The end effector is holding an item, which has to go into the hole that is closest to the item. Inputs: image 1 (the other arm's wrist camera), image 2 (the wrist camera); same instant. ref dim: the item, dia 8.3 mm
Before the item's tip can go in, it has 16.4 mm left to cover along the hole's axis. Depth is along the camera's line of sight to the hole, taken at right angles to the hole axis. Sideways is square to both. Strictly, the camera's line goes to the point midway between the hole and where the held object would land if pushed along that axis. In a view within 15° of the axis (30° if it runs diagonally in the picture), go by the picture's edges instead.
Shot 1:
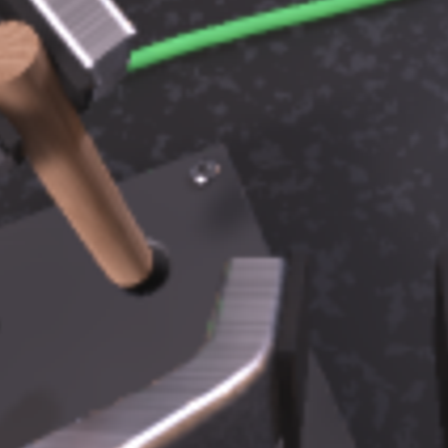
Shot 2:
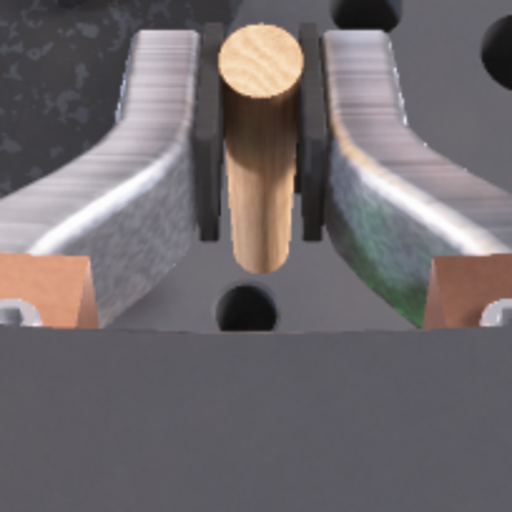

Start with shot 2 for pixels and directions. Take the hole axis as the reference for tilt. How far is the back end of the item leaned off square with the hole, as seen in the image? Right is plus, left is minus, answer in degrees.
3°
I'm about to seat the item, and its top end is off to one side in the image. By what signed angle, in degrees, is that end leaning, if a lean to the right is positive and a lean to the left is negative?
3°
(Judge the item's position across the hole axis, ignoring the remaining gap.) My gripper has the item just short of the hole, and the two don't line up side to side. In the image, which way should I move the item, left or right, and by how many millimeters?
Left, 4 mm
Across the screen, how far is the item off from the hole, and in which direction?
4 mm to the right
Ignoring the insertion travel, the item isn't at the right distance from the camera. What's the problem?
It's too far from the camera.
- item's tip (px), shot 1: (128, 261)
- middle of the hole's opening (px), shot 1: (142, 267)
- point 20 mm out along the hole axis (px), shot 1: (117, 216)
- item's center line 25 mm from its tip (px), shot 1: (85, 191)
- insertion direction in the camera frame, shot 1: [-0.01, 0.48, 0.88]
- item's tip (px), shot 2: (260, 248)
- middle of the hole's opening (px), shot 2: (246, 312)
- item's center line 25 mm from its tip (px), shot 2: (260, 186)
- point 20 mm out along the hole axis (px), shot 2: (237, 278)
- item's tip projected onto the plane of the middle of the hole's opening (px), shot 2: (265, 278)
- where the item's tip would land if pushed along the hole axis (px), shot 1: (148, 300)
